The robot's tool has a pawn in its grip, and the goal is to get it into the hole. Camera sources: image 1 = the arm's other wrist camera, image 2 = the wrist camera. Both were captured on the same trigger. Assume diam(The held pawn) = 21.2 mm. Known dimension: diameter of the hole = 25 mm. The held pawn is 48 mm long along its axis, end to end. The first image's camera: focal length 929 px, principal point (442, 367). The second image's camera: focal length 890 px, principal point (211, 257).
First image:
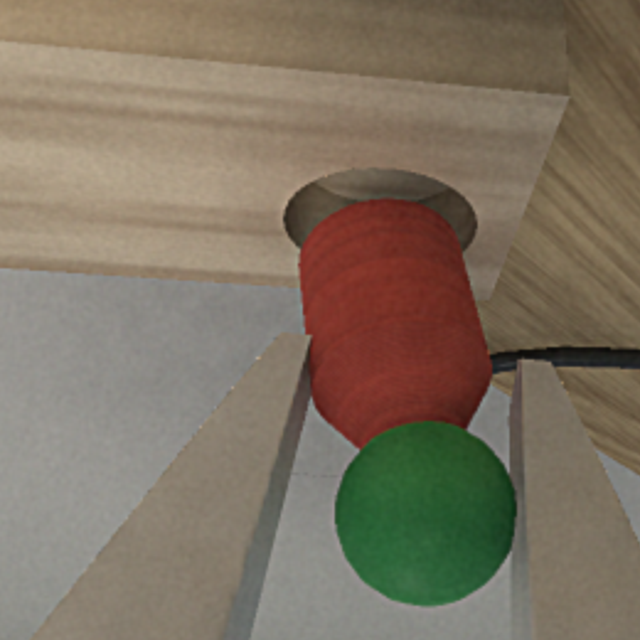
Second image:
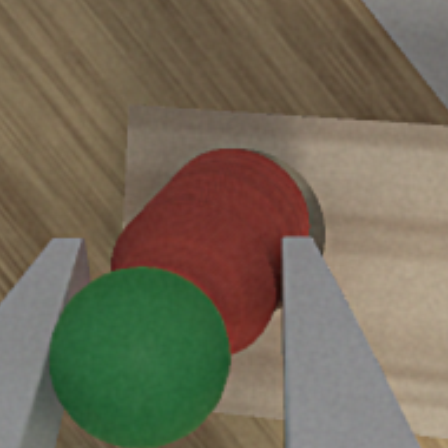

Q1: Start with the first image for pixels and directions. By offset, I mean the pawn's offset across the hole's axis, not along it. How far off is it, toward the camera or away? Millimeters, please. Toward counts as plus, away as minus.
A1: -2.8 mm
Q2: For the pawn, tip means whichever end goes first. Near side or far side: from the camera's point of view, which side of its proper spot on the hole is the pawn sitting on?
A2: Far side
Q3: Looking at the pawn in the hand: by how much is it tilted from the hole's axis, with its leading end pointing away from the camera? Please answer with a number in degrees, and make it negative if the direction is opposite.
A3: 16
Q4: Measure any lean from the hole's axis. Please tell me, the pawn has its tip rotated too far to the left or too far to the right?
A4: Too far to the left.
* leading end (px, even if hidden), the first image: (379, 259)
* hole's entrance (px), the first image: (380, 226)
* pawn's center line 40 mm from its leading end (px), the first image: (428, 524)
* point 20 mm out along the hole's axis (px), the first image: (377, 367)
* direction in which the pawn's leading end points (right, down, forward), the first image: [-0.17, -0.75, 0.63]
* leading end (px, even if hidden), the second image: (237, 217)
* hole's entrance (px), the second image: (239, 234)
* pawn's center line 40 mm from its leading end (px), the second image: (135, 364)
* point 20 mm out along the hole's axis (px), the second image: (220, 255)
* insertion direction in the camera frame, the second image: [0.15, -0.16, 0.98]
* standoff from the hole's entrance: 3.3 mm
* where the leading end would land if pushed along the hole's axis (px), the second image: (239, 215)
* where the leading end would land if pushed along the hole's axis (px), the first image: (380, 238)
